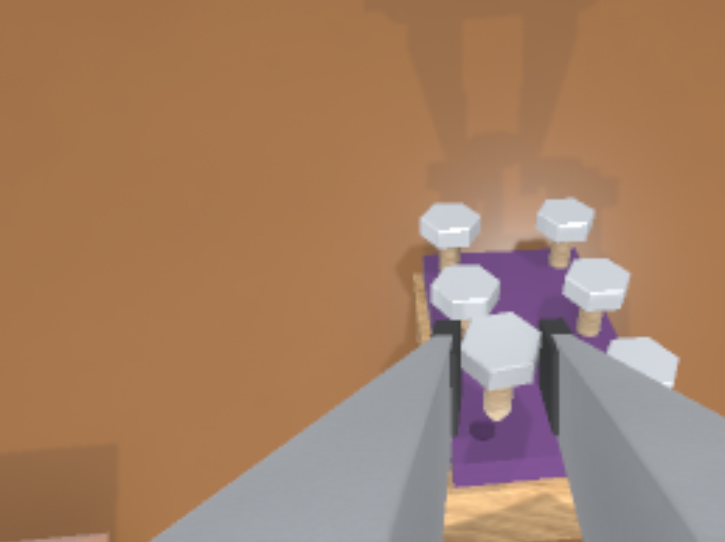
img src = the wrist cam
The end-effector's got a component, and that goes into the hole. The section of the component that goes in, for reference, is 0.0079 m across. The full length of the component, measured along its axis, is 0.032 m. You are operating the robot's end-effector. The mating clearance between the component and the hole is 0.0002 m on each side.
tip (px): [496, 416]
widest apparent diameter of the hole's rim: 28 px
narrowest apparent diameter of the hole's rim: 22 px
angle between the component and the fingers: 57.3 deg
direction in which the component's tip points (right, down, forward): [-0.01, 0.72, 0.69]
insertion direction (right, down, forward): [-0.04, 0.78, 0.63]
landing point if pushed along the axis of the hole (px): [495, 427]
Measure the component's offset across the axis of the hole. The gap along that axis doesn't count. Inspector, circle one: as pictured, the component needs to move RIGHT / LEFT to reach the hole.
Left
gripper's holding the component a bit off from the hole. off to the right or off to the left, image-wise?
to the right
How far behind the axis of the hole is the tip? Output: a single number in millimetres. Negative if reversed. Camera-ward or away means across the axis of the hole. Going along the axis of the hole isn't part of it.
1.3
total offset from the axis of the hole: 4.0 mm
